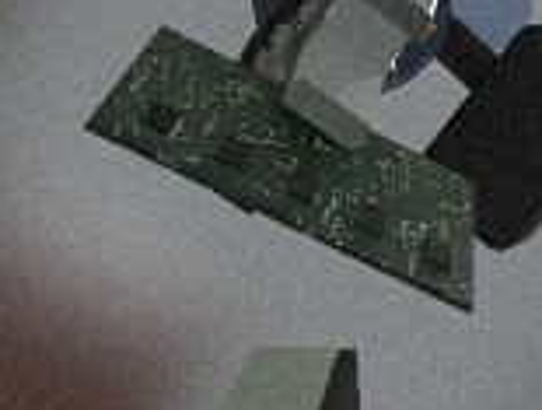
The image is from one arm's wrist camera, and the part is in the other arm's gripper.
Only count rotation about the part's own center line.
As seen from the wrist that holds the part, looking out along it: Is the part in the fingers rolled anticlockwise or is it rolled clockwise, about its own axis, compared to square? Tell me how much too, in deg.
9.2° clockwise
